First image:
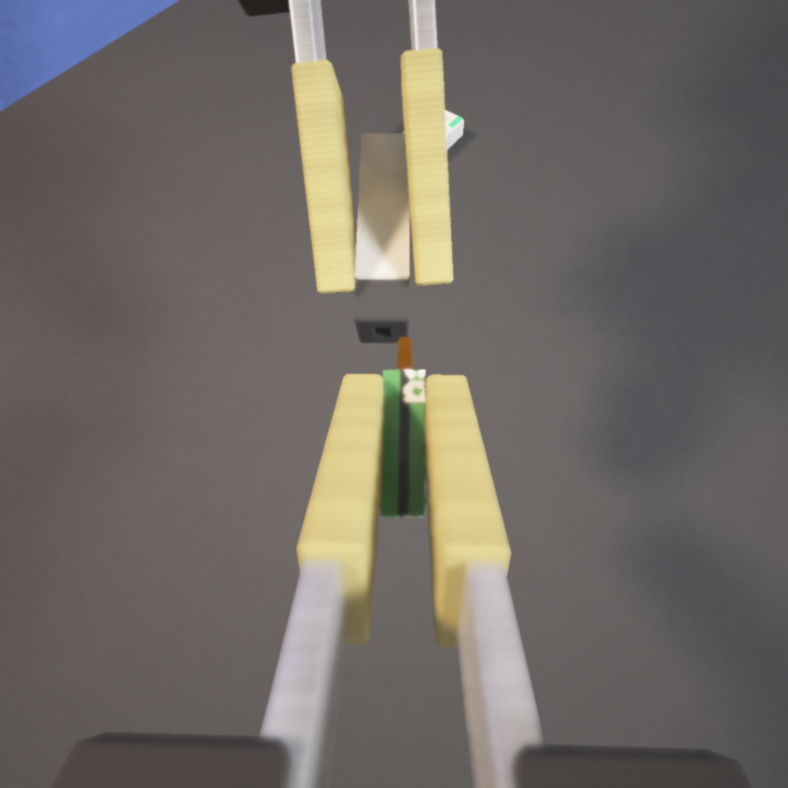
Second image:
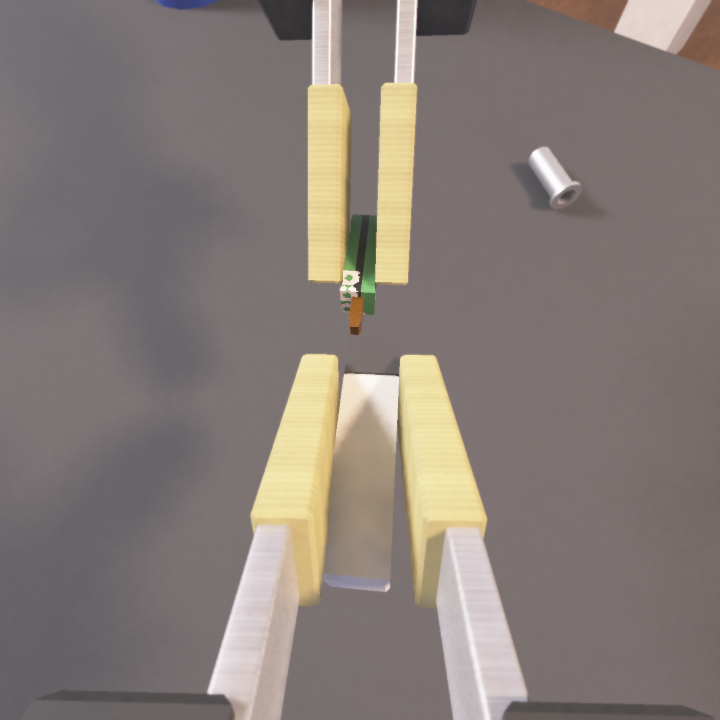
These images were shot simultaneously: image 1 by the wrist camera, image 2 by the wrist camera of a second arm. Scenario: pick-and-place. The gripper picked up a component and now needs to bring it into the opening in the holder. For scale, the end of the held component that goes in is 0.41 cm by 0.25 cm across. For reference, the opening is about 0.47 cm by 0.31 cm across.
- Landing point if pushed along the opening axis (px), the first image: [405, 325]
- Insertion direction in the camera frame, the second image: [-0.09, 0.83, -0.56]
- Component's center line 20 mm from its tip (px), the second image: [362, 259]
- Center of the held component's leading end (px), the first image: [405, 340]
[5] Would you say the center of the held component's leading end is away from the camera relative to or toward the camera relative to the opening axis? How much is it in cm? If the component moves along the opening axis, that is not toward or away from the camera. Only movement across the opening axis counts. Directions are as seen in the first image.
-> Toward, 0.37 cm
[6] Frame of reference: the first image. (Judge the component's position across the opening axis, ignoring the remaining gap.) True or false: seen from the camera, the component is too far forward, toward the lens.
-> True
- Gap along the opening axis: 0.29 cm
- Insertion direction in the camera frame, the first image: [0.02, -0.97, 0.25]
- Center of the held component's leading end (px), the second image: [354, 330]
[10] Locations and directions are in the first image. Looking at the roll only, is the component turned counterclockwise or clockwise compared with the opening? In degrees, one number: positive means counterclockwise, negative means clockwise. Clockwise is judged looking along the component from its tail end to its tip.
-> 3.3
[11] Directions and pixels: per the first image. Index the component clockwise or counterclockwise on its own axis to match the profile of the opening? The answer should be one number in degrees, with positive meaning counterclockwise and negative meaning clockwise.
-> -3.3
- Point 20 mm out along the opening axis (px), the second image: [381, 283]
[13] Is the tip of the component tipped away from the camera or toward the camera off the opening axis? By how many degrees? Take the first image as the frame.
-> Away, 2.8 deg
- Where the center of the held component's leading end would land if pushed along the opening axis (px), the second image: [352, 342]
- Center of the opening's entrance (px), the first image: [382, 332]
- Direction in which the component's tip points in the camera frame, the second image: [-0.09, 0.85, -0.51]
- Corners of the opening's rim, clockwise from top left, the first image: [373, 327], [390, 327], [390, 337], [375, 337]
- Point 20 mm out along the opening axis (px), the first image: [380, 436]
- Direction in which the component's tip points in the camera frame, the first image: [0.02, -0.95, 0.30]
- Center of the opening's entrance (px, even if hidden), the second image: [375, 354]
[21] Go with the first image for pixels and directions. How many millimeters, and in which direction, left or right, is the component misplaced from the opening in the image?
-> 4.3 mm, right
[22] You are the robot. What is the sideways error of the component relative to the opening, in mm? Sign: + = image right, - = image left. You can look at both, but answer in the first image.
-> +4.3 mm
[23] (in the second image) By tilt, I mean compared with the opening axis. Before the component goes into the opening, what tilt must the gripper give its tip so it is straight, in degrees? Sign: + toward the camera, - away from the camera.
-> +2.8°
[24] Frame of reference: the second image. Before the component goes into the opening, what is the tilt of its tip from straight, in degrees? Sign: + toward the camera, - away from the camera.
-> -2.8°
